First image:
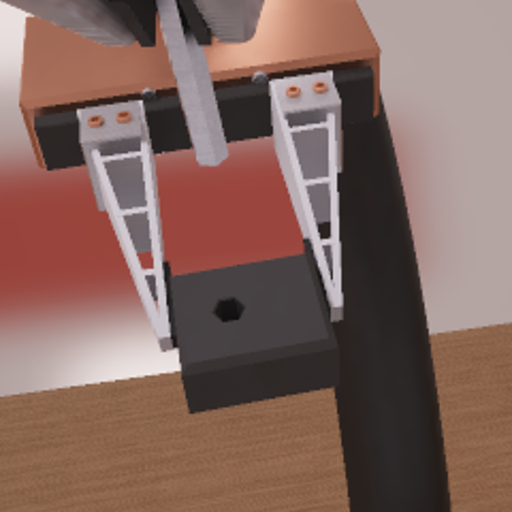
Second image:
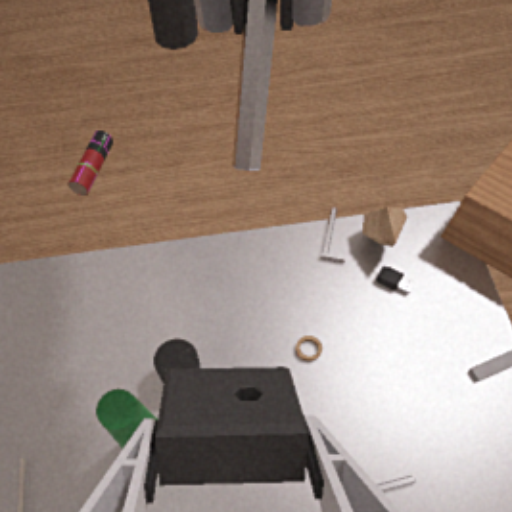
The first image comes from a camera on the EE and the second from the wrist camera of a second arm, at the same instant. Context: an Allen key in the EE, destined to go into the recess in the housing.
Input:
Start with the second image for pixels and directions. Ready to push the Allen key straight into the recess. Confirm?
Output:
Not yet. Tilt the Allen key's back end 5° left, pivoting on its leading end. Twist it 21° counterclockwise, as seen from its back end. Move the Allen key 1.2 mm right and 8.3 mm toward the camera. Then push it straight in.
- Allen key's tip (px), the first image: (212, 157)
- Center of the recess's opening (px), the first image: (229, 309)
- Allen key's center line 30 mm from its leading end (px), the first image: (175, 13)
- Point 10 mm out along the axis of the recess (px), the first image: (225, 279)
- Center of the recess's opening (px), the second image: (248, 393)
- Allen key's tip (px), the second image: (246, 168)
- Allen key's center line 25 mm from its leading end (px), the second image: (258, 32)
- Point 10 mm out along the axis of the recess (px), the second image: (248, 357)
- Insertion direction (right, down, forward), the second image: [0.01, 0.89, 0.45]
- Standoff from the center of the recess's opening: 51.9 mm
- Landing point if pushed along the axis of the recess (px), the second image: (244, 375)
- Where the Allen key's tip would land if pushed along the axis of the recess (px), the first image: (237, 337)
